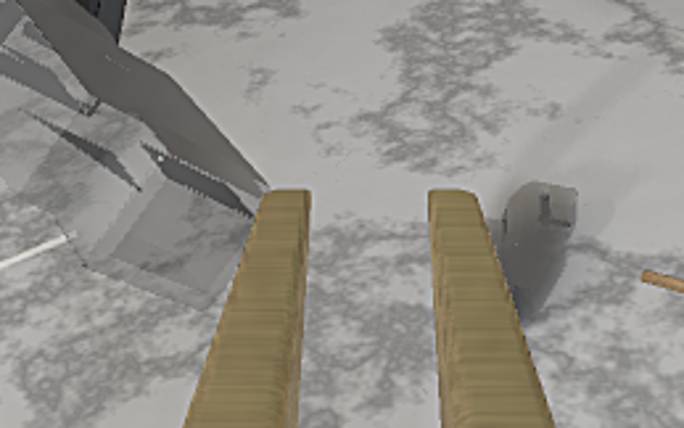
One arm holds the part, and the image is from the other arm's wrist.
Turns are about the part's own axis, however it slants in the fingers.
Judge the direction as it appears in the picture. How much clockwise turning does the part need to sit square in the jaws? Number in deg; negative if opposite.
-27
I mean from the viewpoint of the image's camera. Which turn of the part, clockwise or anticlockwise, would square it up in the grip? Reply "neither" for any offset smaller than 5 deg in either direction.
Anticlockwise
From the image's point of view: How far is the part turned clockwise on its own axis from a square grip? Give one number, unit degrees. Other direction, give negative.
27
